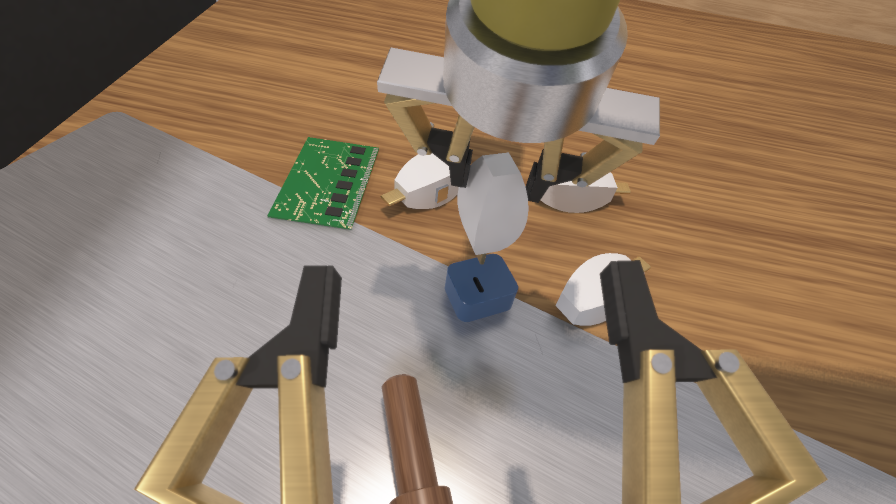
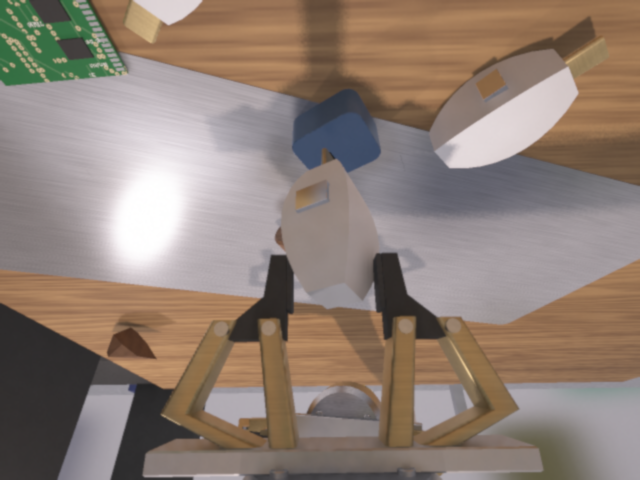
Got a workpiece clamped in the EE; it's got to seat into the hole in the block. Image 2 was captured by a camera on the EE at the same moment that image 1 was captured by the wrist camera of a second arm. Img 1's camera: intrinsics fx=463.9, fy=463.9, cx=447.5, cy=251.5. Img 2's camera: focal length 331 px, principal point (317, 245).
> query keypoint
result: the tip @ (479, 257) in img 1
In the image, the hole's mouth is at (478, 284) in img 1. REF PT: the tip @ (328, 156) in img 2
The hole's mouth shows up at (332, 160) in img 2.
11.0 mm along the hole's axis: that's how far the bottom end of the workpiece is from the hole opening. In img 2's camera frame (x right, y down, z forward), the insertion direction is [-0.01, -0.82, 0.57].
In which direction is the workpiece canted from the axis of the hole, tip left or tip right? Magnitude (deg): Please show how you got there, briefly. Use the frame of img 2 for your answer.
Tip at (328, 156)
50 mm back along its center line: (332, 245)
If it were straight, that would be at (332, 245)
The difference has a component of 0.0 px right
At about 2.65 px/mm, that's 0.0 / 2.65 = 0.0 mm
Its tail end leans asin(0.0 / 50) = 0° that way
Answer: 0°

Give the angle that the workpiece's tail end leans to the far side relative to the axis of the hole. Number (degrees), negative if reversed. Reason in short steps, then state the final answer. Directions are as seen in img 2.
If it were straight, the workpiece would be seen about 41° from end-on
It's seen about 41° from end-on
Its tail end leans 41 - 41 = 0°
Answer: 0

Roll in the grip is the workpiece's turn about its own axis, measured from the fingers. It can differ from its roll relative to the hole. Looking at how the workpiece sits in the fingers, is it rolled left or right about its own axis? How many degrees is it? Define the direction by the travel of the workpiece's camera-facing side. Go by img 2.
left, 28°

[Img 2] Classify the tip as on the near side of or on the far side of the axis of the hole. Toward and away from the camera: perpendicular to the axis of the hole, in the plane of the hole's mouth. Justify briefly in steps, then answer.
Img 2: tip at (328, 156), hole at (332, 160)
Img 1: tip at (479, 257), hole at (478, 284)
Let g be the gap along the axis, d the offset away from img 2's camera, and s the offset to the right in img 2
s ≈ -1.9 mm
In img 2 it looks -1.7 mm out along the axis: 0.66 g + 0.75 d + 0.01 s = -1.7
In img 1 it looks 15.9 mm out along the axis: 0.6 g - 0.8 d + 0.09 s = 15.9
Solving: g = 10.9 mm, d = -11.9 mm
Answer: near side
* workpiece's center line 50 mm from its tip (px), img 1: (493, 196)
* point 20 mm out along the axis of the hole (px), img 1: (483, 264)
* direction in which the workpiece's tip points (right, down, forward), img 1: [-0.09, 0.64, 0.76]
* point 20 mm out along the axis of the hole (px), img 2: (334, 188)
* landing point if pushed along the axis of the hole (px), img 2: (327, 141)
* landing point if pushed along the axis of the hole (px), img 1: (476, 268)
